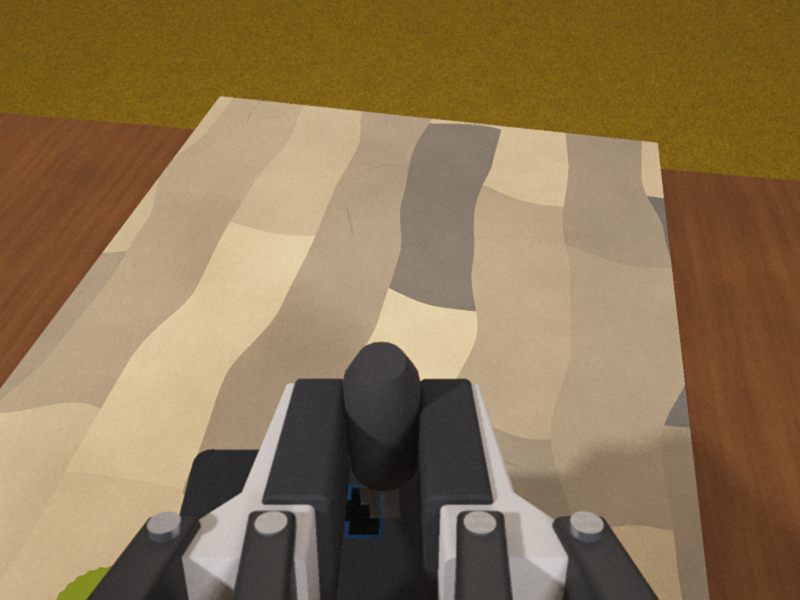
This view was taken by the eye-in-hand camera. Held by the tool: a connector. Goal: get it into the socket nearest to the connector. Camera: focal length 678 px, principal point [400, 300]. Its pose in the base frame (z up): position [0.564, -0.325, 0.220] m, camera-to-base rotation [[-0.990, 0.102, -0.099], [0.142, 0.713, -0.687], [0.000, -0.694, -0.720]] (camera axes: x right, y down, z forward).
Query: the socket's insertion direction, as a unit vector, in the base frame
[0.00, 0.00, -1.00]
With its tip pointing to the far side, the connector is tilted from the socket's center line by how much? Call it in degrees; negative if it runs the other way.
0.0
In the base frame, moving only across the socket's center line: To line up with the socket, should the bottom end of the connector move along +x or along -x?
+x
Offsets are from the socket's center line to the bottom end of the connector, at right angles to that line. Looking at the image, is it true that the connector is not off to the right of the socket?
No
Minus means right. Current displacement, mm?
-5 mm
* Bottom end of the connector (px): [385, 494]
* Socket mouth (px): [365, 510]
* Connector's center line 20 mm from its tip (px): [383, 448]
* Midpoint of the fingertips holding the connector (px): [383, 428]
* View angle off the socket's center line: 26.8°
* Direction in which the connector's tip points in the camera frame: [0.00, 0.69, 0.72]
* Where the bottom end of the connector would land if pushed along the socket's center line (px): [385, 507]
